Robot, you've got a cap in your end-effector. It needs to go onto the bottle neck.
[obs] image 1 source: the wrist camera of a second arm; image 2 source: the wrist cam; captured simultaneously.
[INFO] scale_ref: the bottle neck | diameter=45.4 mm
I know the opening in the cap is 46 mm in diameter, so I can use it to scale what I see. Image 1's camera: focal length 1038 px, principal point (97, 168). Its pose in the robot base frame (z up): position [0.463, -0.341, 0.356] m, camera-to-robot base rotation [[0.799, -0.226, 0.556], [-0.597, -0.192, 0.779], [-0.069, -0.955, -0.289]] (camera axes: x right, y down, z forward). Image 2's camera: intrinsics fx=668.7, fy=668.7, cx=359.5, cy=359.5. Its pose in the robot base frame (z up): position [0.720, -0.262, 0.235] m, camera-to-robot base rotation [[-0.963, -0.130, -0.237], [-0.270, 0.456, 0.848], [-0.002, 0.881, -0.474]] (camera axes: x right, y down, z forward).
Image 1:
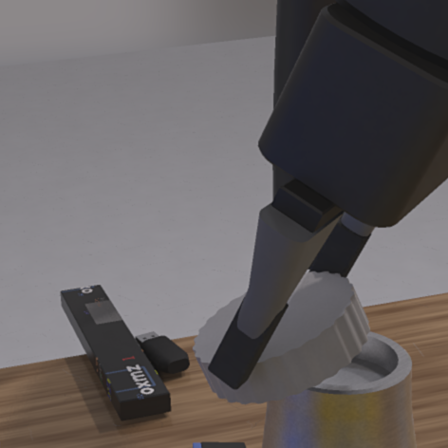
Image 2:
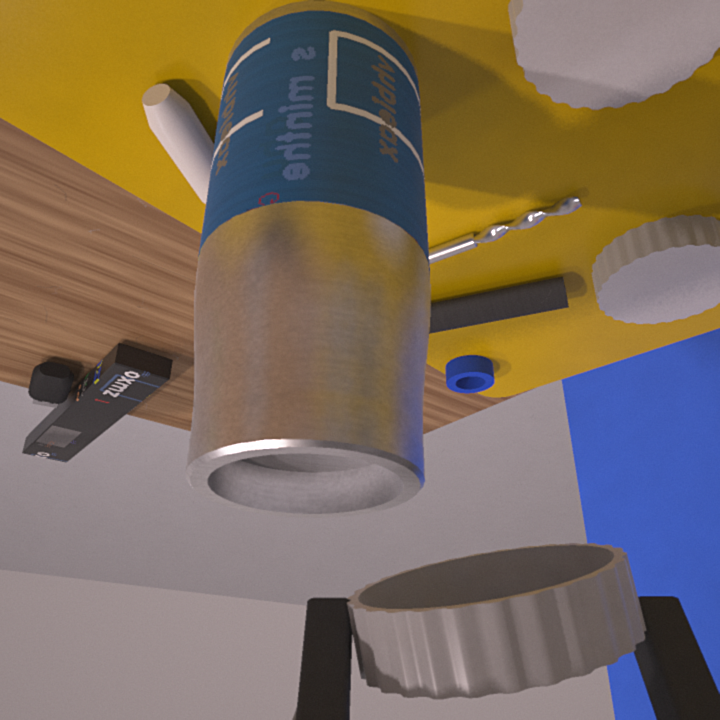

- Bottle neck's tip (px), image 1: (338, 356)
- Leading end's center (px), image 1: (288, 352)
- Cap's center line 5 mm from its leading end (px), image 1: (281, 338)
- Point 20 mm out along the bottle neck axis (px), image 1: (338, 299)
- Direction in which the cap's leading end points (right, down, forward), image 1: [0.43, 0.88, 0.22]
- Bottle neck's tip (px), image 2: (306, 487)
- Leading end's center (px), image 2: (482, 573)
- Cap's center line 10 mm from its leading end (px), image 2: (494, 630)
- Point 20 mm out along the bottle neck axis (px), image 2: (301, 597)
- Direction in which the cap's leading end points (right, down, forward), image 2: [-0.19, -0.97, 0.17]
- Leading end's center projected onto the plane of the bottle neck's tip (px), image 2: (475, 488)
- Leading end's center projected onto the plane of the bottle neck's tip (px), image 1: (288, 400)

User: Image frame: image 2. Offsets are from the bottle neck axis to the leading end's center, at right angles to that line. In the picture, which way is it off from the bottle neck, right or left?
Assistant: right

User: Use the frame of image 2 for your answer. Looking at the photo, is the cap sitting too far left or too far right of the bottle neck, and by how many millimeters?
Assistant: Too far right, 32 mm

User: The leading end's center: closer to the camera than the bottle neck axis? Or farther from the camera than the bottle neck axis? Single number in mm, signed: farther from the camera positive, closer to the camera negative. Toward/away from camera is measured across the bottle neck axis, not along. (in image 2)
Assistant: 2

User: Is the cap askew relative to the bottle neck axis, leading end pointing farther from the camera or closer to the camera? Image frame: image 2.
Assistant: Closer

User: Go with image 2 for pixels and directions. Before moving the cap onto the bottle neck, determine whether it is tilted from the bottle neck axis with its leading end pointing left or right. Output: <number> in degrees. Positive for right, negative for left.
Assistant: -10

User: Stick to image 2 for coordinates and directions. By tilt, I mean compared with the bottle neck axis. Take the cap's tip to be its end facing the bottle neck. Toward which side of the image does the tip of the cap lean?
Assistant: Left

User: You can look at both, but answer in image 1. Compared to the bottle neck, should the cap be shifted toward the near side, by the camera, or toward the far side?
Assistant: Toward the far side, 29 mm.

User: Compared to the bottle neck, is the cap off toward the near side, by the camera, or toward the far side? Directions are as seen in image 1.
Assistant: Toward the near side, 29 mm.

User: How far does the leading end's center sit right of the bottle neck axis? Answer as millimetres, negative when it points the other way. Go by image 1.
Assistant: -15

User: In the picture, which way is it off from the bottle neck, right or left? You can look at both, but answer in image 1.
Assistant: left
